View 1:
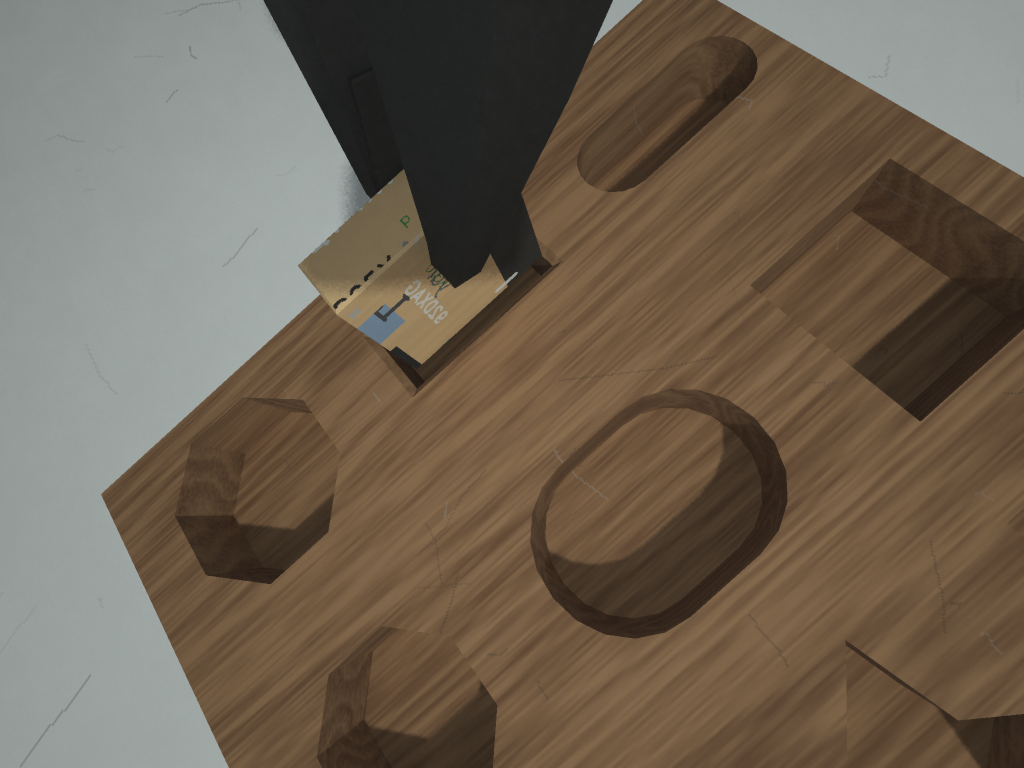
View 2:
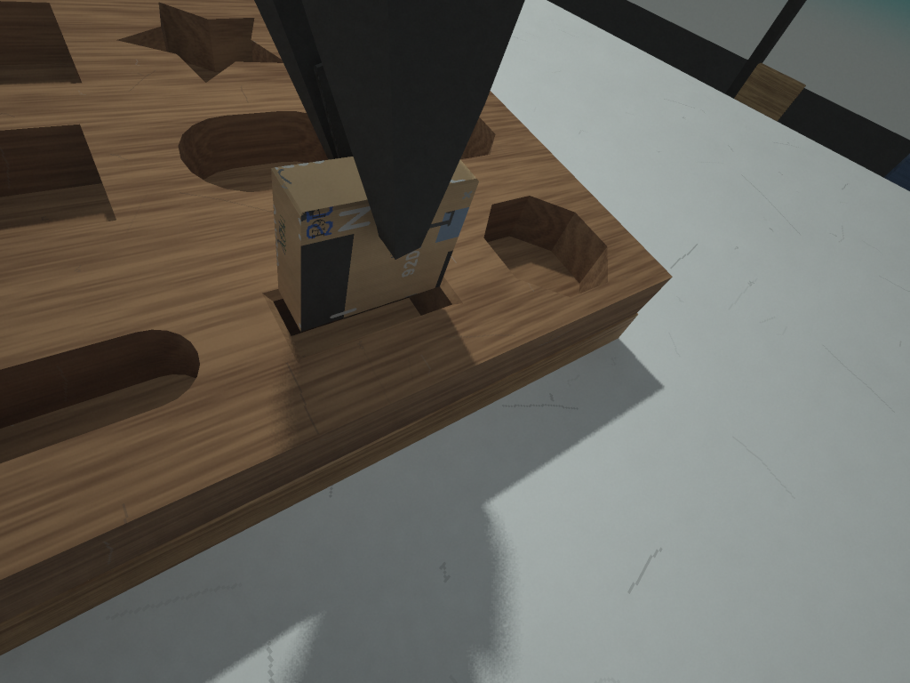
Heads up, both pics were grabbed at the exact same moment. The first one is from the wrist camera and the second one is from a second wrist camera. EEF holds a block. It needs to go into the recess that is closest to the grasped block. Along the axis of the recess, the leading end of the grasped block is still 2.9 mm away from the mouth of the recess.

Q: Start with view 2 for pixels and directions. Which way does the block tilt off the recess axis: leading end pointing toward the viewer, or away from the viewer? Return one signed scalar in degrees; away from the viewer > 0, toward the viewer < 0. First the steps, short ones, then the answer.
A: If it were straight, the block would be seen about 40° from end-on
It's seen about 40° from end-on
Its tail end leans 40 - 40 = 0°
Answer: 0

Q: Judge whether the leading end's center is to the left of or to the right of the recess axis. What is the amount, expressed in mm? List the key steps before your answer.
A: Leading end at [363, 289], recess at [369, 298]
Gap along the axis ≈ 2.9 mm
Pushed straight in, it lands at [362, 296]
Its miss has a component of 6.8 px to the left
Scale that way ≈ 3.92 px/mm
Offset = 6.8 / 3.92 = 1.7 mm
Answer: Left, 1.7 mm
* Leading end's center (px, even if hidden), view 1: [462, 294]
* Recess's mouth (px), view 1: [459, 299]
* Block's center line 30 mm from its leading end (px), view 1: [411, 227]
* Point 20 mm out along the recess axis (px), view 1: [428, 260]
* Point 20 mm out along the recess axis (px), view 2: [379, 243]
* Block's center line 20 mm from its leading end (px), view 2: [373, 231]
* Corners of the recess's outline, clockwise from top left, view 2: [272, 296], [421, 255], [454, 300], [302, 353]
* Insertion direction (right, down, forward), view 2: [-0.26, 0.55, 0.79]
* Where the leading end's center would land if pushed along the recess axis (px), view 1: [466, 299]

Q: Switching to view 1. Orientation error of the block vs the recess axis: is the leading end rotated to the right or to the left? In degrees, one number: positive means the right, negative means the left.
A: 0
